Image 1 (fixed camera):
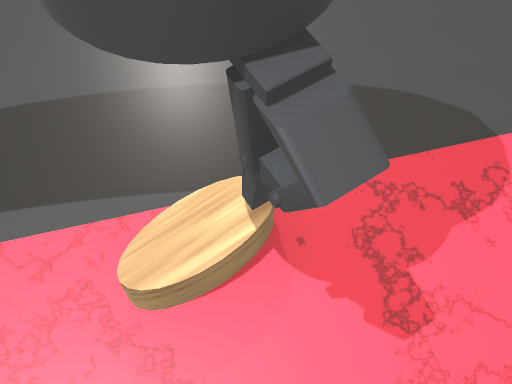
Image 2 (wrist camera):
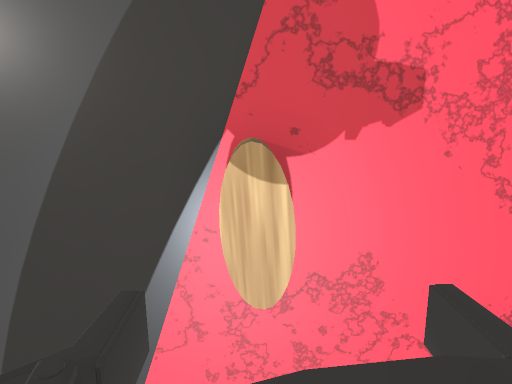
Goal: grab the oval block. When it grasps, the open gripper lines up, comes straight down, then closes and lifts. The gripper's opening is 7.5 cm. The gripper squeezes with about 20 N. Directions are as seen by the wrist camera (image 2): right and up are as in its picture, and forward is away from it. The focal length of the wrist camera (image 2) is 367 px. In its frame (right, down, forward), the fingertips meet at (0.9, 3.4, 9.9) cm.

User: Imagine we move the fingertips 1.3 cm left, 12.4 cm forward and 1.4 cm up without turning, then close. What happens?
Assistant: It's held firmly, and lifts cleanly.
